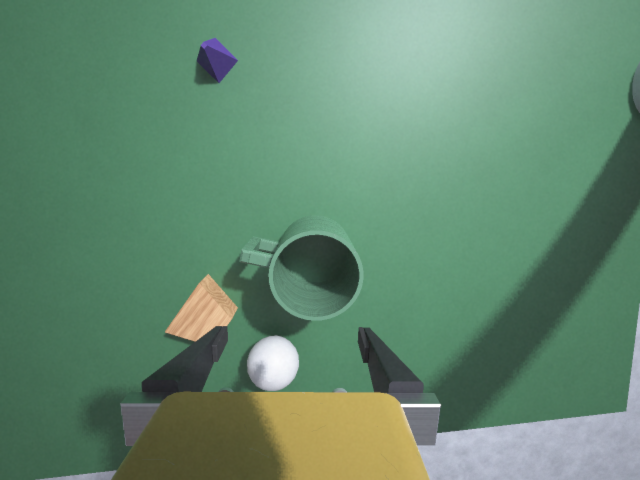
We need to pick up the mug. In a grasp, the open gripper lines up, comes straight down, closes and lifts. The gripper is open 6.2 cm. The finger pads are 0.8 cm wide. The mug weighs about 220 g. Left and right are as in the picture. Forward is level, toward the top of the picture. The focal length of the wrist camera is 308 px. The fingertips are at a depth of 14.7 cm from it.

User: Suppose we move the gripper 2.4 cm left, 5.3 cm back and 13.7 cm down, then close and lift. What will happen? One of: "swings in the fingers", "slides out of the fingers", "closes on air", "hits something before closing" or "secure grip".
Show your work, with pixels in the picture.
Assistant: Open fingertips: (245, 310) and (310, 311)
Their height above the table: 6.3 cm
Way in: a finger hits the mug at (313, 320).
Answer: hits something before closing

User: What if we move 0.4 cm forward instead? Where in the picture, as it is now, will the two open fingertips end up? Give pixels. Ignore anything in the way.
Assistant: (227, 326) and (358, 327)

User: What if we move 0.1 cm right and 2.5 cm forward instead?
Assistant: (227, 283) and (362, 285)

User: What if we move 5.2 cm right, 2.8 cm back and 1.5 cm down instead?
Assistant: (334, 364) and (446, 365)

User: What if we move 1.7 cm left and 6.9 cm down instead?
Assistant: (229, 282) and (319, 283)

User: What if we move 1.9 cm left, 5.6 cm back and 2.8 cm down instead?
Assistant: (215, 393) and (317, 394)

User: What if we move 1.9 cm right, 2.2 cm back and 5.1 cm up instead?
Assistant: (249, 472) and (434, 472)

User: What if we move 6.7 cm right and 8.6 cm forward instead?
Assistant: (375, 143) and (520, 147)

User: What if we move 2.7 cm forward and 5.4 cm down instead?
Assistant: (248, 249) and (346, 251)
